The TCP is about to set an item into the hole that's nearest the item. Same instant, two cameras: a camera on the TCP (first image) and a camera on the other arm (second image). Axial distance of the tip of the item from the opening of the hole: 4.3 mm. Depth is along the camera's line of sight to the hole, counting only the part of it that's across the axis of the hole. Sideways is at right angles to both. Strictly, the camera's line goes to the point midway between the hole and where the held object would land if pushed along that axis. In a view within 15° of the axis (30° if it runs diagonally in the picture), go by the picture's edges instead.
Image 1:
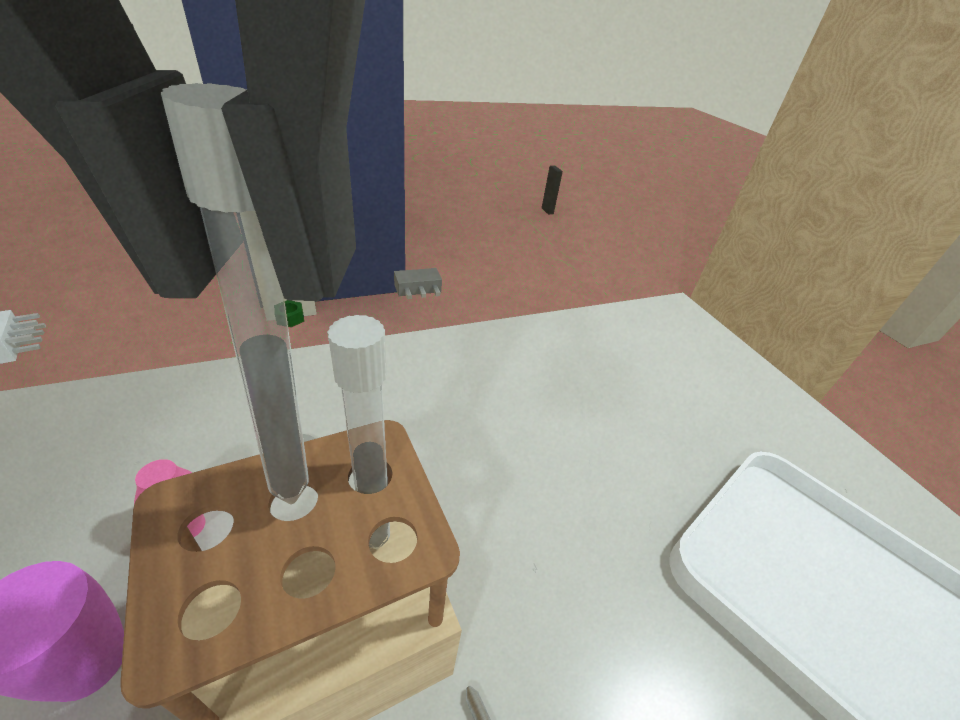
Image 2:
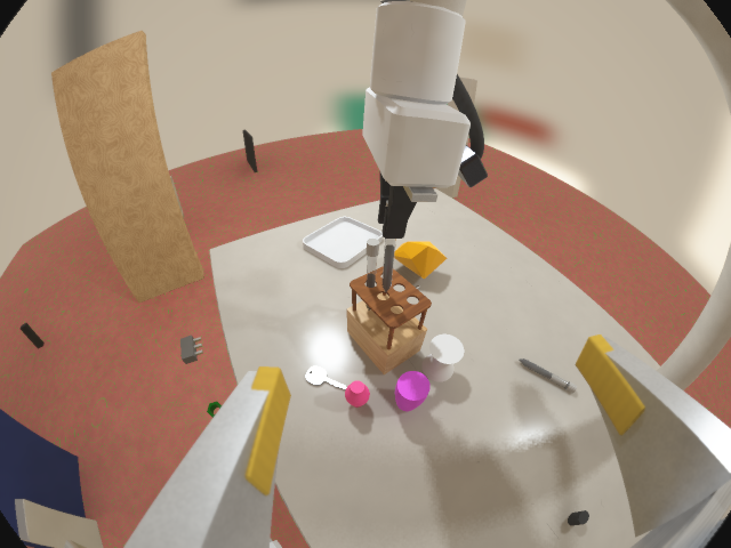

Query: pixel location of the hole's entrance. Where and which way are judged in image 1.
[293, 499]

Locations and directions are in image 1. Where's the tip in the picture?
[291, 500]

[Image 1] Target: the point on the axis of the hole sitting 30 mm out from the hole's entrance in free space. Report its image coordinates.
[273, 432]

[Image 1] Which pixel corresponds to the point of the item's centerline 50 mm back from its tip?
[267, 369]

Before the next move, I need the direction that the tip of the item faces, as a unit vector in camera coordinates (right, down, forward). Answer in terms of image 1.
[-0.16, 0.75, 0.65]

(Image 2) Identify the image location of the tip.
[386, 291]

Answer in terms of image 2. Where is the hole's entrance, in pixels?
[383, 295]

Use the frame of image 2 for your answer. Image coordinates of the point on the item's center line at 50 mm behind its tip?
[389, 252]

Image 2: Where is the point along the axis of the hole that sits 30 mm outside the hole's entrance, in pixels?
[385, 274]

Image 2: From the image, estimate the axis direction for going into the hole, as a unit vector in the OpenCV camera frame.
[-0.03, 0.75, 0.67]

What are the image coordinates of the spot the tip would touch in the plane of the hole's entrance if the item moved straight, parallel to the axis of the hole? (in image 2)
[385, 294]

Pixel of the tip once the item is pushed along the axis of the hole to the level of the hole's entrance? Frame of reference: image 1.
[294, 508]

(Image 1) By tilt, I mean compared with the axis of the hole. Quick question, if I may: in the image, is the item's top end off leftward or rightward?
It is off 3.1° rightward.

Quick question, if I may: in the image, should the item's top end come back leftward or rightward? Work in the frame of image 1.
It should come back 3.1° leftward.

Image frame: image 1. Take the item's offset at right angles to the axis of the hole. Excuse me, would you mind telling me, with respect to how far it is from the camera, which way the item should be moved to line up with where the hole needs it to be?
Farther from the camera

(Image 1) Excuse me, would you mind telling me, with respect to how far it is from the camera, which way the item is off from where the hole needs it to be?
Too near the camera

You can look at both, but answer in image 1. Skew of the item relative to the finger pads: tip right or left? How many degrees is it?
left, 8.6°

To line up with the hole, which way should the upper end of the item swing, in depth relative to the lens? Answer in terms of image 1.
Away from the lens
